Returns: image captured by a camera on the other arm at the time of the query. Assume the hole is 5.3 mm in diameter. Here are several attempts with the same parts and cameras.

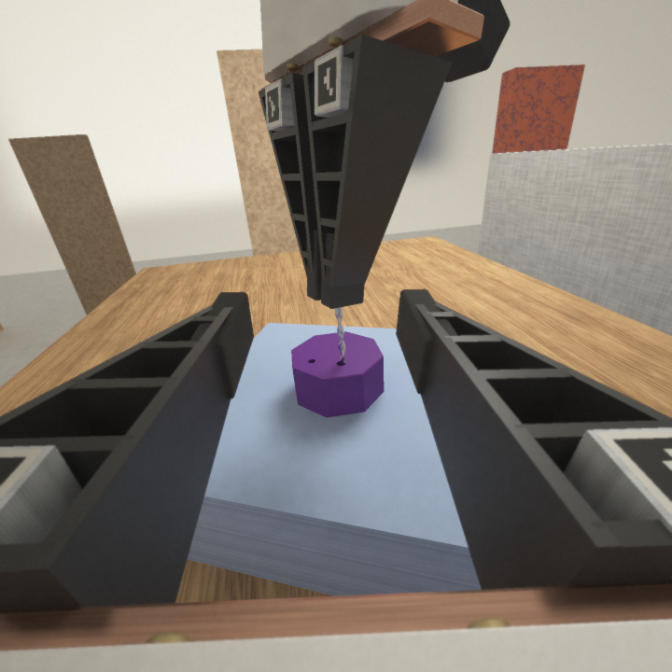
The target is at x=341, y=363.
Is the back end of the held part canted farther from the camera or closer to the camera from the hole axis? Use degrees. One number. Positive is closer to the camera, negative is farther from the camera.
-2
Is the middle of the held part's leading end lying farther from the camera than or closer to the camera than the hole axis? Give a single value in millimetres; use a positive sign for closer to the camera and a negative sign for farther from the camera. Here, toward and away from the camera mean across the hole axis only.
-0.7
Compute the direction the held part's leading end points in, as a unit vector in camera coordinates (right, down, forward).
[0.09, 0.90, 0.43]

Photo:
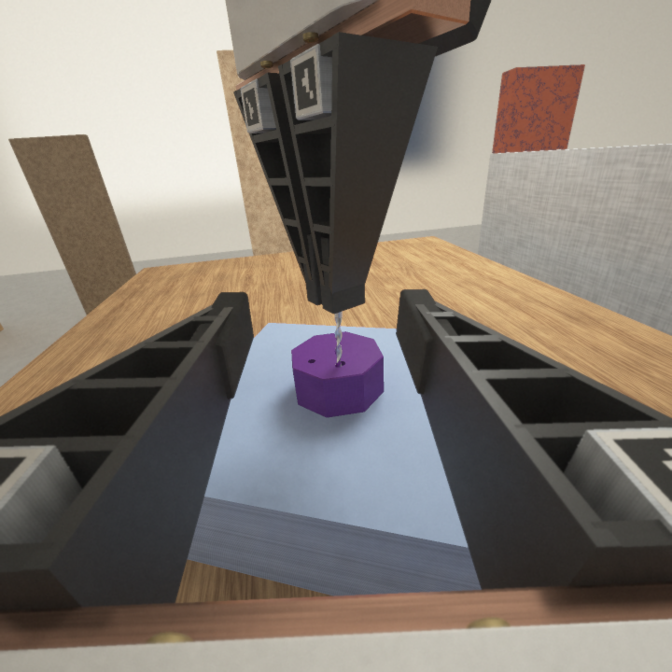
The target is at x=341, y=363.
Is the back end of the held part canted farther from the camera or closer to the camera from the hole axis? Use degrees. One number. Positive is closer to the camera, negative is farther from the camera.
-2
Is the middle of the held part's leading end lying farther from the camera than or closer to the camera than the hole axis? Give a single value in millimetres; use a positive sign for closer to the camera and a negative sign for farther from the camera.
3.4
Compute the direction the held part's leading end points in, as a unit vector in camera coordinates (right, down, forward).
[0.01, 0.91, 0.42]

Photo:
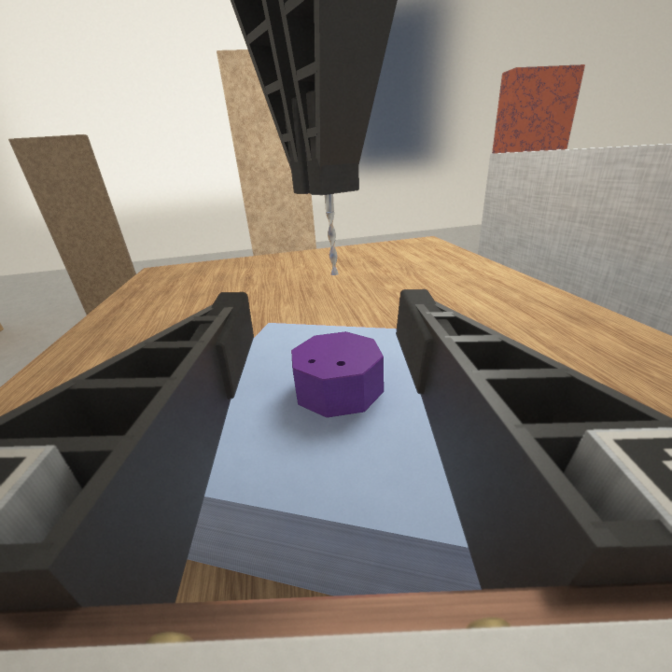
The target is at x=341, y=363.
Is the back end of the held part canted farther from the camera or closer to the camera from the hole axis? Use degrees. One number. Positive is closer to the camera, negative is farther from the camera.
0
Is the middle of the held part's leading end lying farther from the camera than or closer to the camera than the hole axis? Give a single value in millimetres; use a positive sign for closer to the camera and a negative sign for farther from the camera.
0.0
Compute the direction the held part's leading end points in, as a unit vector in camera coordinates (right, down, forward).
[0.07, 0.89, 0.46]

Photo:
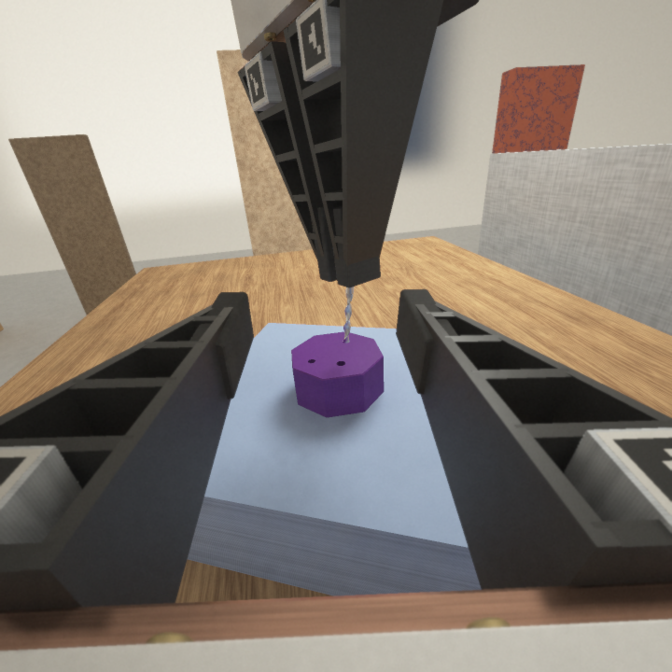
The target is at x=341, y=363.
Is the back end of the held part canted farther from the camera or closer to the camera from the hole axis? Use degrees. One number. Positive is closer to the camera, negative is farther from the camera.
3
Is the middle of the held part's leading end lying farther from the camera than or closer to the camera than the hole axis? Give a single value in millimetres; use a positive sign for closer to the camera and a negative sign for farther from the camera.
-3.6
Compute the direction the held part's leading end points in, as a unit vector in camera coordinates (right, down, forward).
[-0.05, 0.86, 0.50]

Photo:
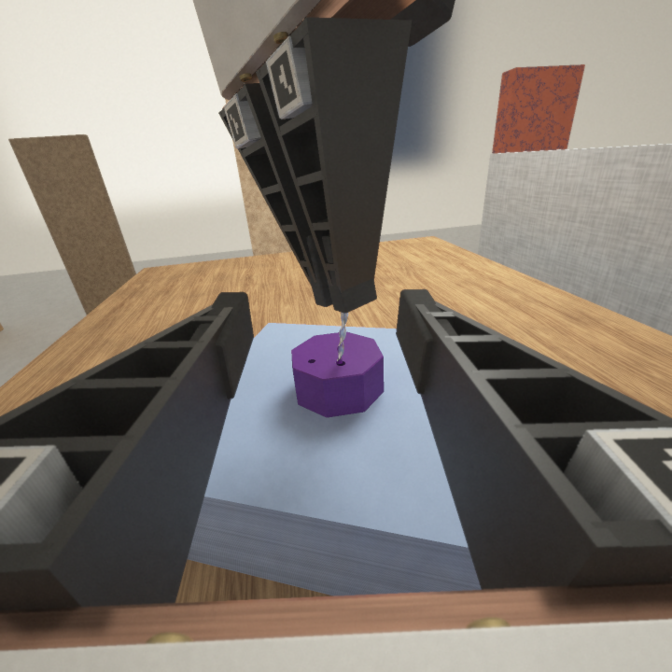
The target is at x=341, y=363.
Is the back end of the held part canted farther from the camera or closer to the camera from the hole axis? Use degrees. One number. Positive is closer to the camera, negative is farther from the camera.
3
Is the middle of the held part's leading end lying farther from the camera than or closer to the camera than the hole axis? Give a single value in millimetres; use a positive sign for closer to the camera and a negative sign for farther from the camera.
1.9
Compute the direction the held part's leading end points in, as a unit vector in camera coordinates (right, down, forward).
[-0.09, 0.86, 0.51]

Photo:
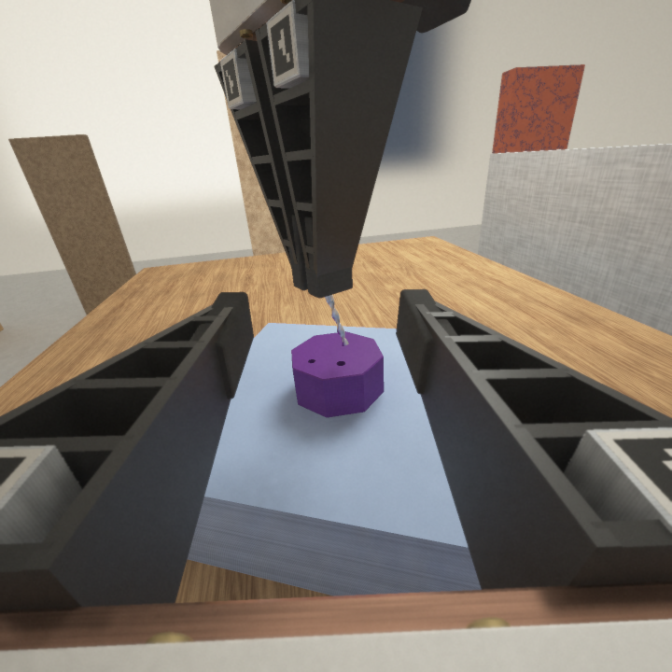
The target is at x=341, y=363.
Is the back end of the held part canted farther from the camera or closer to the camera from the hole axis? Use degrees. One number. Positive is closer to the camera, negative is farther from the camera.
9
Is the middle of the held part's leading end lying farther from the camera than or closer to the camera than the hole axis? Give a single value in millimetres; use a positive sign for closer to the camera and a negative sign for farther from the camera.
-1.6
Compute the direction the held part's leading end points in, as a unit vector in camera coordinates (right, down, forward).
[0.28, 0.77, 0.57]

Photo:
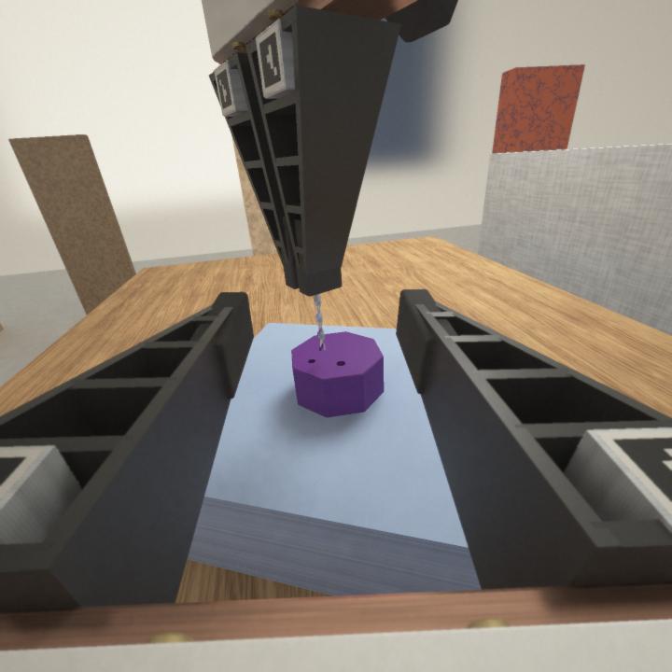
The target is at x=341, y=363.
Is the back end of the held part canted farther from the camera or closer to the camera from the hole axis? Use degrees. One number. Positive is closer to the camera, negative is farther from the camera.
0
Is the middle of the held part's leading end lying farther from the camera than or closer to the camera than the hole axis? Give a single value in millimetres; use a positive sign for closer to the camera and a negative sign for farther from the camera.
-3.6
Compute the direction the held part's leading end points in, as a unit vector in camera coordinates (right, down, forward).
[0.07, 0.89, 0.46]

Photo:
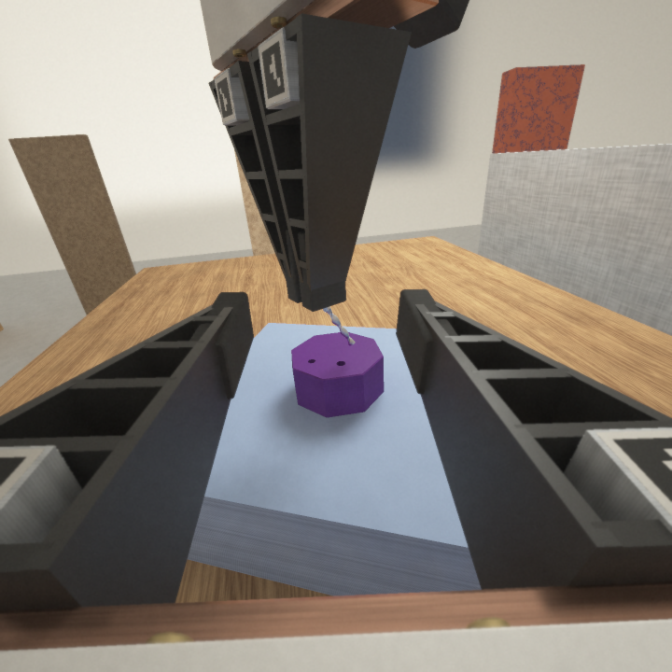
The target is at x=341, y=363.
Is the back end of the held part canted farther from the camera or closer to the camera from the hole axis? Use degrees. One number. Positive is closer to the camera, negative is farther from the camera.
18
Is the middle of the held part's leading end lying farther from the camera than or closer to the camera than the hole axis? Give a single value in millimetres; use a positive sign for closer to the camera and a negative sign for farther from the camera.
-5.4
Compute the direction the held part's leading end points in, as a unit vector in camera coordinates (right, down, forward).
[0.46, 0.62, 0.64]
